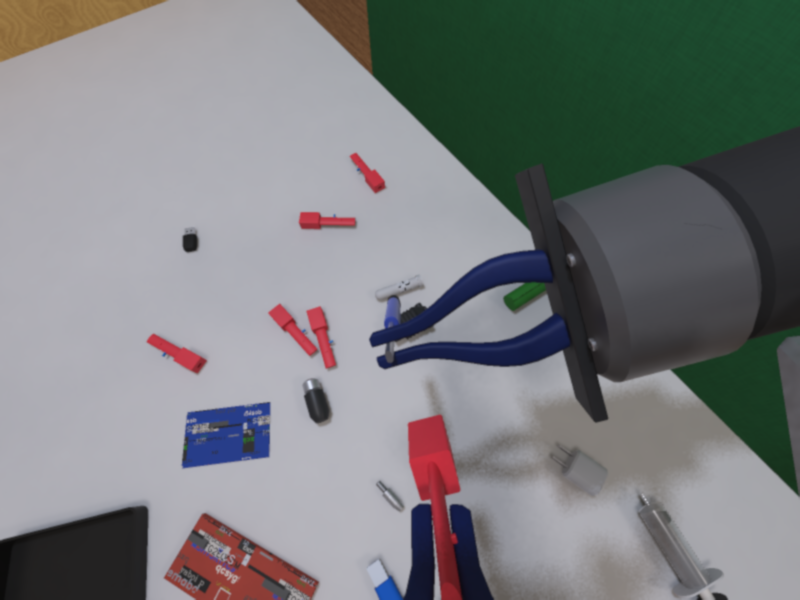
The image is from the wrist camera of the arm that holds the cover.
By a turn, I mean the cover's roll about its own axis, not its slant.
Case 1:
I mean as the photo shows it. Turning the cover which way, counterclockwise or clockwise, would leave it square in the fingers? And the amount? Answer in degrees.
16.2° clockwise
